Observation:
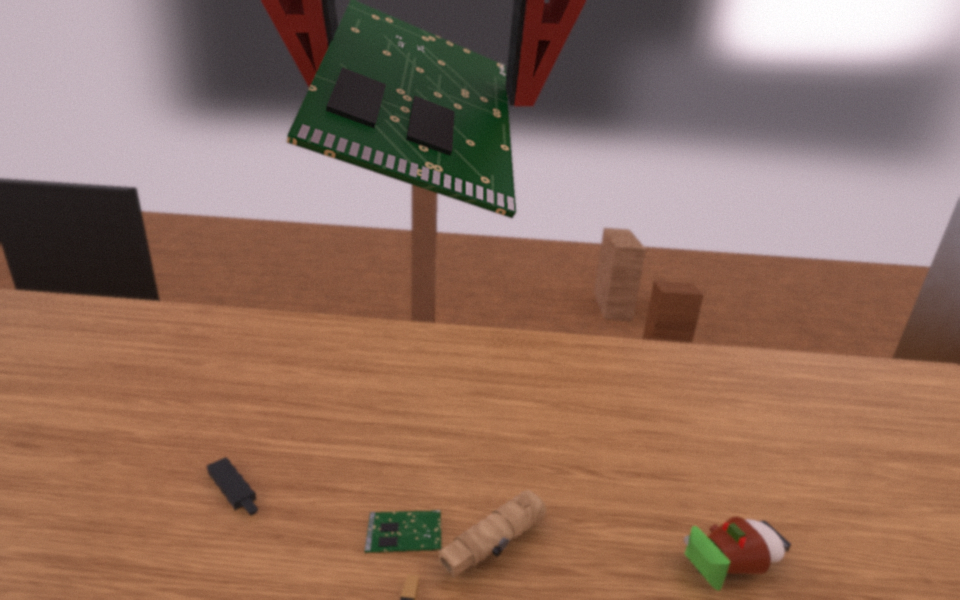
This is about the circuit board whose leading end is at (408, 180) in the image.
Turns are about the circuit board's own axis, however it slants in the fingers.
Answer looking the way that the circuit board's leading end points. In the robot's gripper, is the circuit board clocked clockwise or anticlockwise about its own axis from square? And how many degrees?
19 deg anticlockwise
